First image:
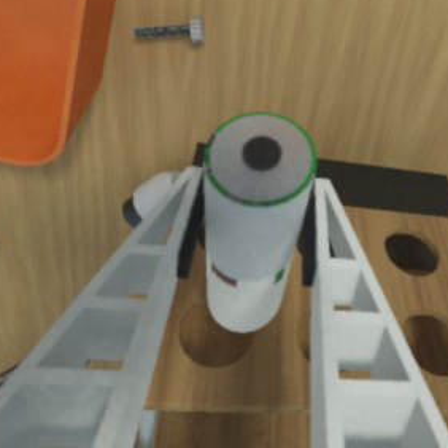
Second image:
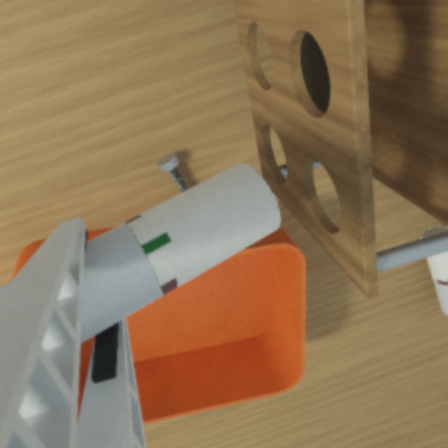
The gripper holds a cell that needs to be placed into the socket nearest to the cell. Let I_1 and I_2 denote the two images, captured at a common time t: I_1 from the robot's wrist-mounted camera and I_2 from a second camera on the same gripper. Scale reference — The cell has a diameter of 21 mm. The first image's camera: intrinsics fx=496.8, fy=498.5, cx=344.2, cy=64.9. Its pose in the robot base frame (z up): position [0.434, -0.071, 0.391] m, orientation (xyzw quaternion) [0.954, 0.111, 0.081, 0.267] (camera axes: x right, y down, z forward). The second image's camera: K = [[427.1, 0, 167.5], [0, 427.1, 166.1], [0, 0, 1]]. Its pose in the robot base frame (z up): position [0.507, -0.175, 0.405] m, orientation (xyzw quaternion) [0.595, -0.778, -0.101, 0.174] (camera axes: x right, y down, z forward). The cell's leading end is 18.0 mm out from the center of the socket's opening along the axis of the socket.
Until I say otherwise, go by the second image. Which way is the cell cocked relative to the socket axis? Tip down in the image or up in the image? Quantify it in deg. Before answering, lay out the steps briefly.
Tip at (257, 196)
50 mm back along its center line: (93, 285)
If it were straight, that would be at (82, 246)
The difference has a component of 39.9 px down in the image
At about 3.89 px/mm, that's 39.9 / 3.89 = 10.3 mm
Its rear end leans asin(10.3 / 50) = 12° that way, so its tip points up in the image
Answer: 12° up

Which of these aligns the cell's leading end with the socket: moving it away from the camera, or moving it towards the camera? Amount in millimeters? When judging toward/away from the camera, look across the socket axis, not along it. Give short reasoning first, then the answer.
The second image: tip at (257, 196), socket at (320, 195)
The first image: tip at (245, 292), socket at (217, 329)
Let g be the gap along the axis, d the offset away from the second image's camera, and s the offset downward in the second image
s ≈ -4.9 mm
In the second image it looks 15.9 mm out along the axis: 0.94 g + 0.35 d + 0.01 s = 15.9
In the first image it looks 5.4 mm across the axis (right is positive): -0.6 d - 0.8 s = 5.4
Solving: g = 17.9 mm, d = -2.5 mm
Answer: 2.5 mm away

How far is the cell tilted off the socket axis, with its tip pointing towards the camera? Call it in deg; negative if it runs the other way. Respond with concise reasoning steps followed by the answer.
If it were straight, the cell would be seen about 77° from end-on
It's seen about 67° from end-on
Its rear end leans 77 - 67 = 10° towards the camera, so its tip points away from the camera
Answer: -10
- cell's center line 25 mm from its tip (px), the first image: (249, 255)
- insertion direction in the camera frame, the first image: [-0.25, 0.83, 0.49]
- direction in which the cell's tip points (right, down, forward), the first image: [-0.18, 0.69, 0.70]
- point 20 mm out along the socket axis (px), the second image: (254, 215)
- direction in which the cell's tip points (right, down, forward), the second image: [0.87, -0.43, 0.24]
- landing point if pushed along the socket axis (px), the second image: (318, 178)
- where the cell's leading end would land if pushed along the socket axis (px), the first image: (236, 328)

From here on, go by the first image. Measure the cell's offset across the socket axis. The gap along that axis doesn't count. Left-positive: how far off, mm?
-5.4 mm

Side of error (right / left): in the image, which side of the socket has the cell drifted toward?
Right
